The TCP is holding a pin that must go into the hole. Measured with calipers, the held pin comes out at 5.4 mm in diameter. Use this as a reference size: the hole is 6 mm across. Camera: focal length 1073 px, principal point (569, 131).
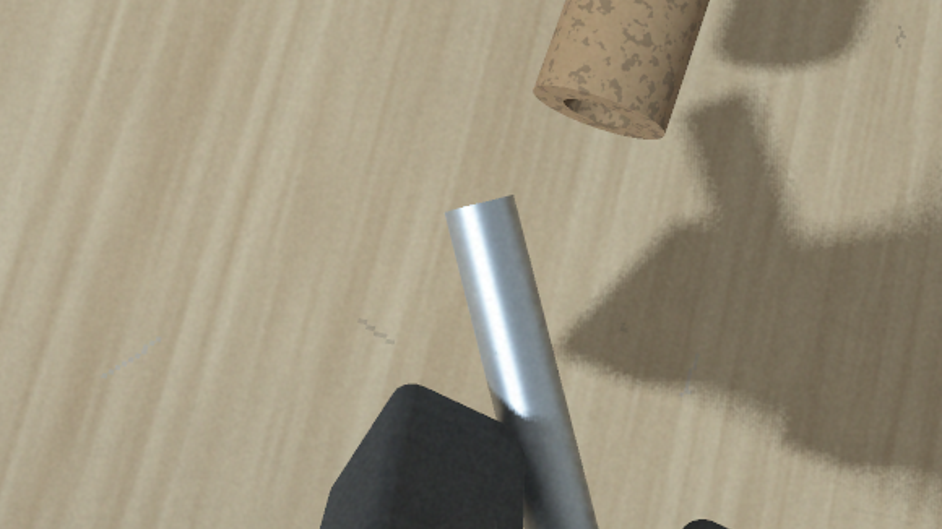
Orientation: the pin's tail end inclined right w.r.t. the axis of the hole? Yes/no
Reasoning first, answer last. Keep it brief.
Leading end at (479, 203)
20 mm back along its center line: (544, 462)
If it were straight, that would be at (384, 463)
The difference has a component of 151.7 px right
At about 13.6 px/mm, that's 151.7 / 13.6 = 11.2 mm
Its tail end leans asin(11.2 / 20) = 34° that way, so its leading end points left
Answer: Yes
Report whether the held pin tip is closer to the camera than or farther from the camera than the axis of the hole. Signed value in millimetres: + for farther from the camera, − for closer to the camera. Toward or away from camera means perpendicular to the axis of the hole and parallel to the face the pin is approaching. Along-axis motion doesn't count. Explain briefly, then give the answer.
Leading end at (479, 203), hole at (598, 113)
Gap along the axis ≈ 10.3 mm
Pushed straight in, it lands at (524, 78)
Its miss has a component of 8.1 px closer to the camera
Scale that way ≈ 2.87 px/mm
Offset = 8.1 / 2.87 = 2.8 mm
Answer: -2.8
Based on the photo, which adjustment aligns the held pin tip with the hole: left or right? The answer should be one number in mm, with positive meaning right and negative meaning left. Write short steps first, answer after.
Leading end at (479, 203), hole at (598, 113)
Gap along the axis ≈ 10.3 mm
Pushed straight in, it lands at (524, 78)
Its miss has a component of 81.4 px left
Scale that way ≈ 12.66 px/mm
Offset = 81.4 / 12.66 = 6.4 mm
Answer: +6.4
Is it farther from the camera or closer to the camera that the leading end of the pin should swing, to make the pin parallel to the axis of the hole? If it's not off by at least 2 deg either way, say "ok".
Farther
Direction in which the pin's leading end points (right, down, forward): [-0.25, -0.97, 0.05]
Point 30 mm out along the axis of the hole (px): (470, 482)
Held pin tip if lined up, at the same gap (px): (556, 234)
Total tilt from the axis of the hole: 35 deg
